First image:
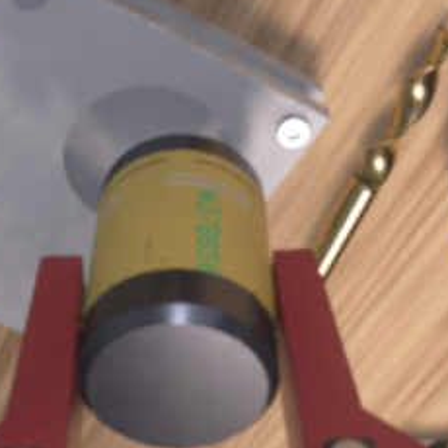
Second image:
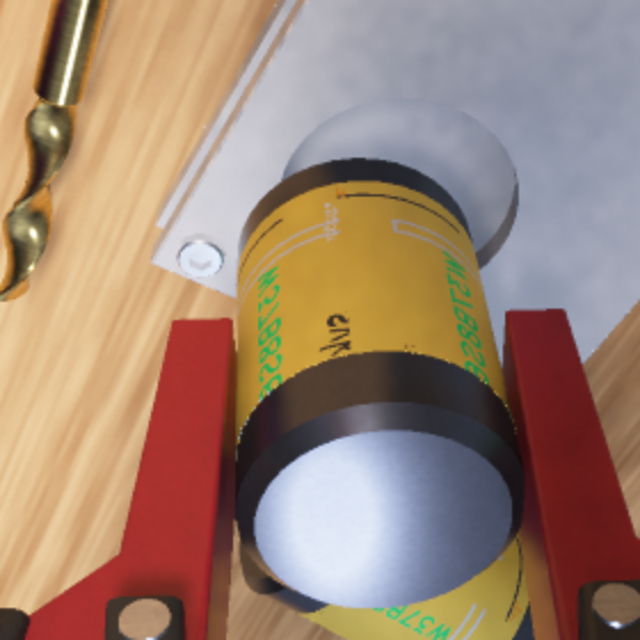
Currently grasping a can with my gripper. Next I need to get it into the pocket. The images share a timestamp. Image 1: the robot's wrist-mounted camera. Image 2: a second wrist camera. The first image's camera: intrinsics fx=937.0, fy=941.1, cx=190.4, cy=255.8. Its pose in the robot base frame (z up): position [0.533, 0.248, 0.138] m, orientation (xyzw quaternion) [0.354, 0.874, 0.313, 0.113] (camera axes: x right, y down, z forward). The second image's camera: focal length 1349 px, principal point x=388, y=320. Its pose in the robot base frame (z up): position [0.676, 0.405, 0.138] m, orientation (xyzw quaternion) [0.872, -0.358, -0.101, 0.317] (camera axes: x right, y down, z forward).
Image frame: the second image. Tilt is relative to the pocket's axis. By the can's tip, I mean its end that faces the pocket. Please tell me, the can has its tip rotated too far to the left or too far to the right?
Too far to the left.

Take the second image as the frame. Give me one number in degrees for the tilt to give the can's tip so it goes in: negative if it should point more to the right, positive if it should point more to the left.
-2°
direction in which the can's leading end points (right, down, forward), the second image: [-0.08, -0.63, 0.78]

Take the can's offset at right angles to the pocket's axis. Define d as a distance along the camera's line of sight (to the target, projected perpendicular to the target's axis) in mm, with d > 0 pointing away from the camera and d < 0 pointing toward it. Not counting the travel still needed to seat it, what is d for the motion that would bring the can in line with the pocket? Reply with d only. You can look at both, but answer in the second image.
1
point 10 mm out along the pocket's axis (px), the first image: x=147, y=190
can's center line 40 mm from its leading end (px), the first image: x=178, y=344
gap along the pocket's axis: 12 mm
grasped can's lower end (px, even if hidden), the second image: x=354, y=249
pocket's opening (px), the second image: x=398, y=204
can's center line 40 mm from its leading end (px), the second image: x=377, y=458
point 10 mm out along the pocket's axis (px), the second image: x=403, y=245
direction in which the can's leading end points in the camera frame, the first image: [0.01, -0.63, 0.78]
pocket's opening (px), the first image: x=148, y=161
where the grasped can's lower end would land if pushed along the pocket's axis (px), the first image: x=181, y=164
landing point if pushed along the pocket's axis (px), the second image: x=351, y=200
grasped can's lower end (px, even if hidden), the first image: x=182, y=198

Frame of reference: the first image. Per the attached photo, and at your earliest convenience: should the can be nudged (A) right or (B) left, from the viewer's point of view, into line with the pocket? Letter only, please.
B
